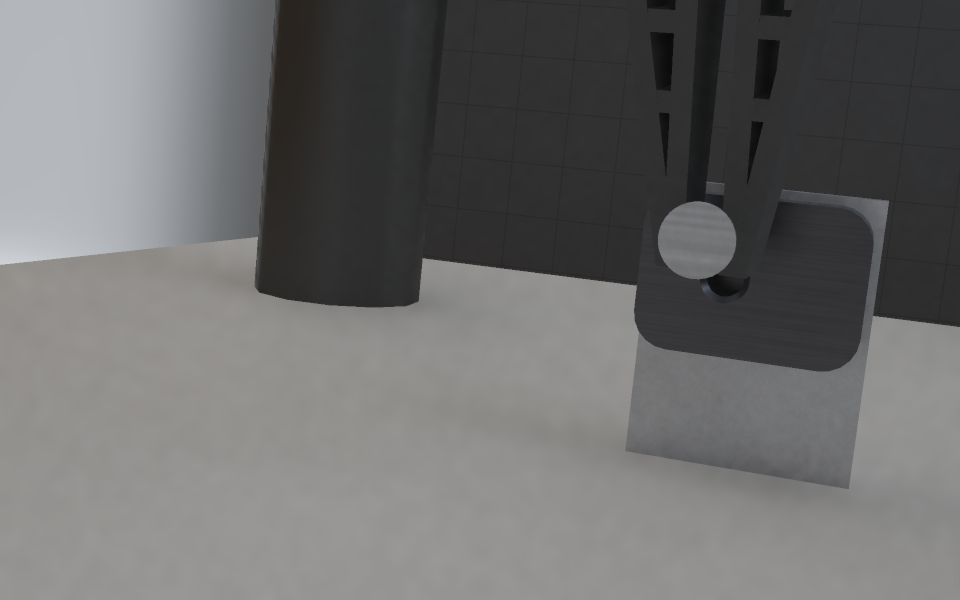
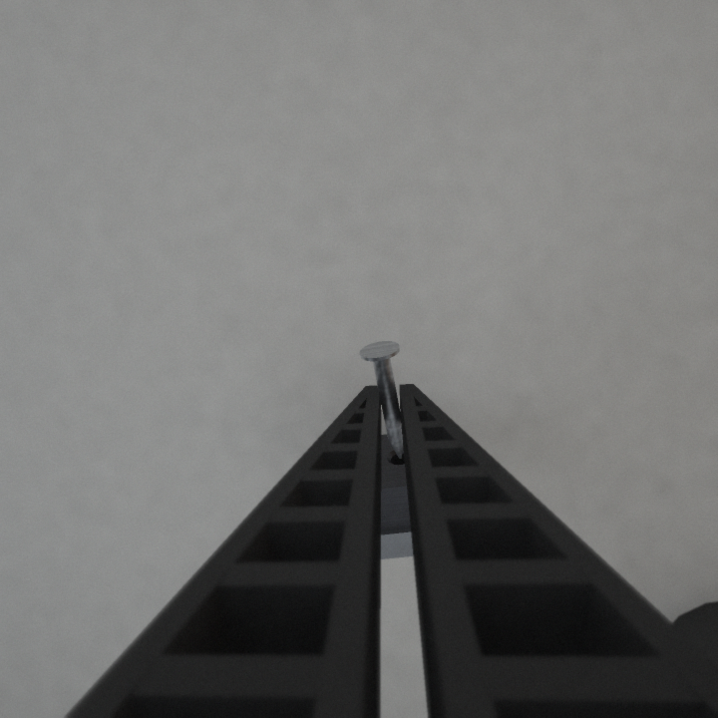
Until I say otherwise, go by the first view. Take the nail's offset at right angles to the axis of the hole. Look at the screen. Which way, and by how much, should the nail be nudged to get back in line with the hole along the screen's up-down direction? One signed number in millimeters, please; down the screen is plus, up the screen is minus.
+9.5 mm
